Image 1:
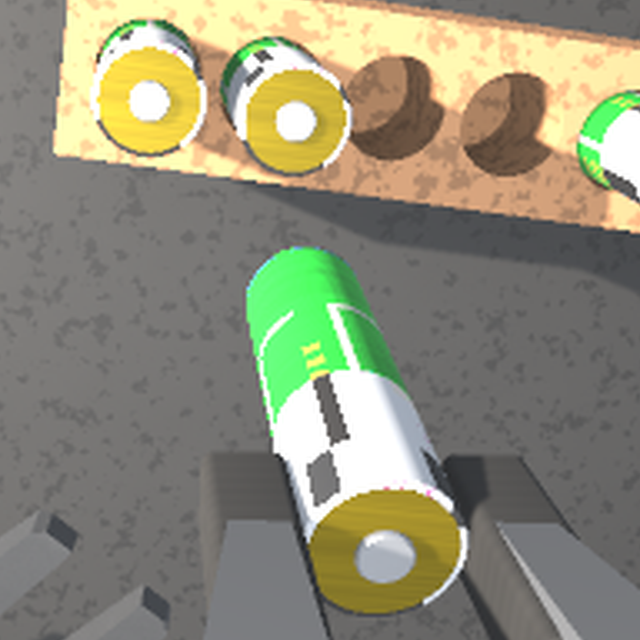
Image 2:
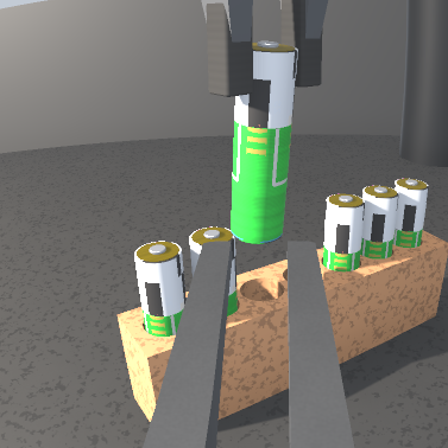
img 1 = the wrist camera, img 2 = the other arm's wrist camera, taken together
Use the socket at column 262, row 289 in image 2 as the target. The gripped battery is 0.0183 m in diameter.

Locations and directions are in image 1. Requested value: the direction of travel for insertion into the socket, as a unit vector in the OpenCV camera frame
[-0.05, -0.36, 0.93]
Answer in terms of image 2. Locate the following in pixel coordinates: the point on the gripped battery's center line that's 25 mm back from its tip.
(260, 166)
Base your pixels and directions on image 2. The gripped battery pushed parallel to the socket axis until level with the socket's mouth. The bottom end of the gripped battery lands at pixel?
(258, 331)
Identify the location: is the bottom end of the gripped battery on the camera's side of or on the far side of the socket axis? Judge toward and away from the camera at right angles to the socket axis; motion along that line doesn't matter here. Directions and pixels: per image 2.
Camera's side
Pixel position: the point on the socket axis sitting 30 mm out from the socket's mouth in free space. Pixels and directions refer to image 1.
(433, 137)
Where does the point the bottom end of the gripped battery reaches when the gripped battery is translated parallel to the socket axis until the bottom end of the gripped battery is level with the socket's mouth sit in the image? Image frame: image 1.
(272, 227)
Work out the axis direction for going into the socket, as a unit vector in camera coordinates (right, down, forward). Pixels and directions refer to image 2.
[0.01, 0.86, 0.52]
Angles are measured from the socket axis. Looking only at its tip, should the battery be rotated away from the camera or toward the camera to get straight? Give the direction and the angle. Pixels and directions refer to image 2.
Toward the camera, 4°
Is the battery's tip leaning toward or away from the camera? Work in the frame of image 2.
It's leaning away from the camera.
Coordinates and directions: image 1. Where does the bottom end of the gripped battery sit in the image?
(303, 298)
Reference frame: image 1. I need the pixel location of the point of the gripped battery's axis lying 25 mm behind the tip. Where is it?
(326, 373)
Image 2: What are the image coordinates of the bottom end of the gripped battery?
(256, 231)
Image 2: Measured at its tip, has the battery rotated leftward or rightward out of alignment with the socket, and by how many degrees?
Leftward, 4°
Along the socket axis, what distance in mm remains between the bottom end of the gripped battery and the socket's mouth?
43.6 mm
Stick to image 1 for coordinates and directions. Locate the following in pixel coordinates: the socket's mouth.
(393, 108)
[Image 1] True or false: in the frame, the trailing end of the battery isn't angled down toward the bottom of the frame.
False
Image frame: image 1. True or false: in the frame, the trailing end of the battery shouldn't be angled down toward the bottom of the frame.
True
